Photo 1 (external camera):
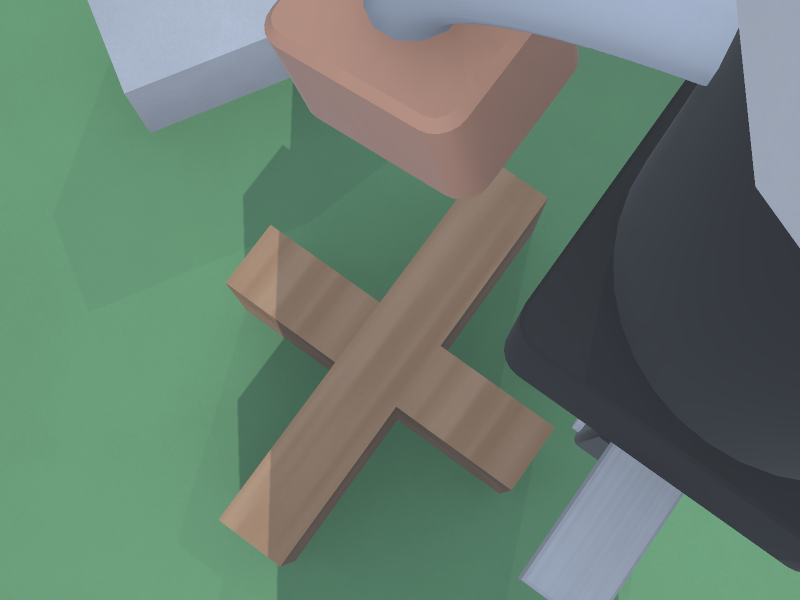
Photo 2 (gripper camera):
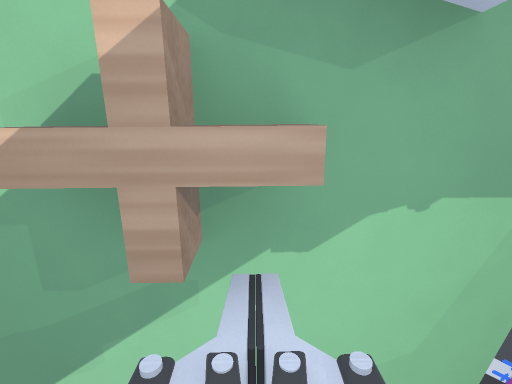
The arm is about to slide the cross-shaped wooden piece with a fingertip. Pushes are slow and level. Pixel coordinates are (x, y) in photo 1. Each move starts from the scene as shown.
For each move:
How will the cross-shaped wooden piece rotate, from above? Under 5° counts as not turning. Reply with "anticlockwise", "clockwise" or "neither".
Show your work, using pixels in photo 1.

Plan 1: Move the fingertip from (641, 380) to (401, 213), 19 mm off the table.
Center of mass: (389, 364)
Looking along the push, its line passes 30 mm right of the center of mass.
Pushing on the right turns it counterclockwise.
Answer: anticlockwise

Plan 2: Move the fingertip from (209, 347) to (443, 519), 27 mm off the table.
Center of mass: (389, 364)
Looking along the push, its line passes 22 mm right of the center of mass.
Pushing on the right turns it counterclockwise.
Answer: anticlockwise

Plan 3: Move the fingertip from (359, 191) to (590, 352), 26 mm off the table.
Center of mass: (389, 364)
Looking along the push, its line passes 27 mm left of the center of mass.
Pushing on the left turns it clockwise.
Answer: clockwise

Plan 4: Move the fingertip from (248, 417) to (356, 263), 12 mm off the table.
Center of mass: (389, 364)
Looking along the push, its line passes 20 mm left of the center of mass.
Pushing on the left turns it clockwise.
Answer: clockwise

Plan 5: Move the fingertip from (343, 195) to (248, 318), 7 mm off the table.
Center of mass: (389, 364)
Looking along the push, its line passes 35 mm right of the center of mass.
Pushing on the right turns it counterclockwise.
Answer: anticlockwise

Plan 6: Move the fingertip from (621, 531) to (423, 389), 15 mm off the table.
Center of mass: (389, 364)
The line of the push goes through the center of mass.
That leaves almost no lever to turn it.
Answer: neither
